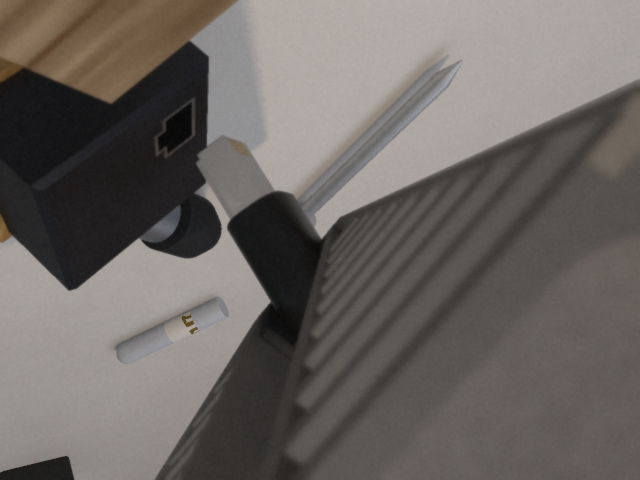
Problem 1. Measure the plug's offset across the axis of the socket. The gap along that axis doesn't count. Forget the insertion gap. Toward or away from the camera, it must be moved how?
Toward the camera
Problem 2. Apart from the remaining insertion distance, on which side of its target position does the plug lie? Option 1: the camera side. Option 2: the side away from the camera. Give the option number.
2
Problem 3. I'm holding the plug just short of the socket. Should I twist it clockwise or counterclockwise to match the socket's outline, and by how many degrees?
Clockwise, 35 degrees.
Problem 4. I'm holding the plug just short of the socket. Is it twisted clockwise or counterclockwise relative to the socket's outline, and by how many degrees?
Counterclockwise, 35 degrees.
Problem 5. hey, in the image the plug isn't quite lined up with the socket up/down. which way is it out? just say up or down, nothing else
up
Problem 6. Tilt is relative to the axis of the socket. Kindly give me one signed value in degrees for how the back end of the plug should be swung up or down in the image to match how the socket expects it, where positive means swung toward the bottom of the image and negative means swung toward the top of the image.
-16°
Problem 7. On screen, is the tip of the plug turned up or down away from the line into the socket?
up
